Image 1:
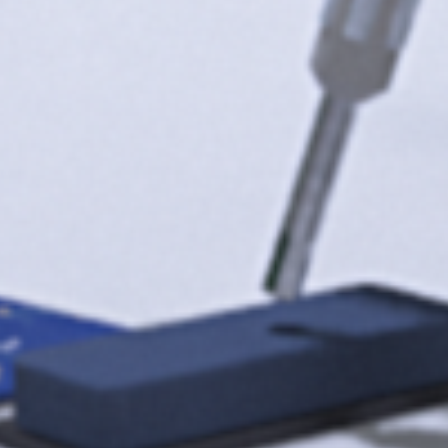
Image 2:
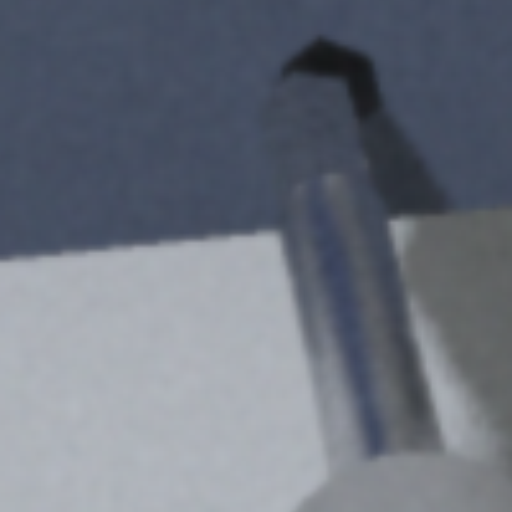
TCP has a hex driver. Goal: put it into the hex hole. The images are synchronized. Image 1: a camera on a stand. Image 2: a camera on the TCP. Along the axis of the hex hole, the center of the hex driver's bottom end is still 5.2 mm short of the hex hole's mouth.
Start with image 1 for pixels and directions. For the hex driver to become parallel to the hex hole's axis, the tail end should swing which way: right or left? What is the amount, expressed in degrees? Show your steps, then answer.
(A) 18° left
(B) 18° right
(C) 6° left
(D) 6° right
Tip at (279, 295)
30 mm back along its center line: (337, 112)
If it were straight, that would be at (277, 104)
The difference has a component of 59.8 px right
At about 6.47 px/mm, that's 59.8 / 6.47 = 9.2 mm
Its tail end leans asin(9.2 / 30) = 18° that way, so its tip points left
Answer: A
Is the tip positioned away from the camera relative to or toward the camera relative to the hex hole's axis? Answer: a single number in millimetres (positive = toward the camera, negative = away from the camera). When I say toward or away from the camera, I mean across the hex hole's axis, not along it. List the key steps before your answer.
Image 1: tip at (279, 295), hex hole at (287, 329)
Image 2: tip at (307, 110), hex hole at (331, 86)
Let g be the gap along the axis, d the offset away from image 1's camera, and s the offset to the right in image 1
s ≈ -1.2 mm
In image 1 it looks 5.2 mm out along the axis: 0.97 g + 0.24 d = 5.2
In image 2 it looks 1.8 mm out along the axis: 0.5 g - 0.84 d + 0.19 s = 1.8
Solving: g = 5.2 mm, d = 0.7 mm
Answer: -0.7
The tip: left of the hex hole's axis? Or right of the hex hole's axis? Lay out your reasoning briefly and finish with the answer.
Tip at (279, 295), hex hole at (287, 329)
Gap along the axis ≈ 5.2 mm
Pushed straight in, it lands at (279, 327)
Its miss has a component of 7.8 px left
Scale that way ≈ 6.45 px/mm
Offset = 7.8 / 6.45 = 1.2 mm
Answer: Left
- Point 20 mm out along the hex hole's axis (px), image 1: (286, 202)
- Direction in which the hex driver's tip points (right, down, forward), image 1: [-0.30, 0.95, 0.08]
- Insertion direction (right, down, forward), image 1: [0.01, 1.00, 0.09]
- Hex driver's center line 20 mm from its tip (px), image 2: (358, 335)
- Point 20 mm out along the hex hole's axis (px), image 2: (282, 264)
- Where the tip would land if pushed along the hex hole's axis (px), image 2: (319, 68)
